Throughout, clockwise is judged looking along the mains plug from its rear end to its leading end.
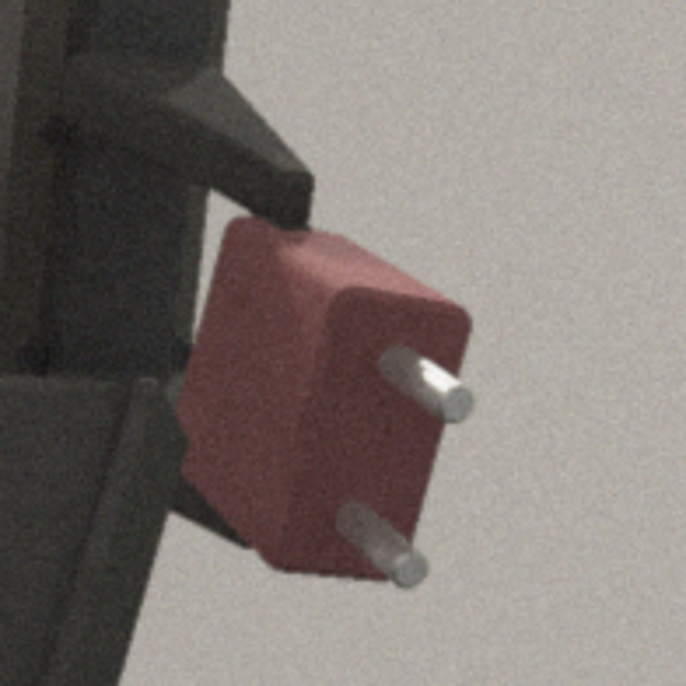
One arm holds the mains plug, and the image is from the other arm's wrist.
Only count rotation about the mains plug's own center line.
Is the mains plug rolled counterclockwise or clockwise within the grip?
Counterclockwise
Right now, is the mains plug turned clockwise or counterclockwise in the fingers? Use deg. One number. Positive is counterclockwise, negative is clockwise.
8
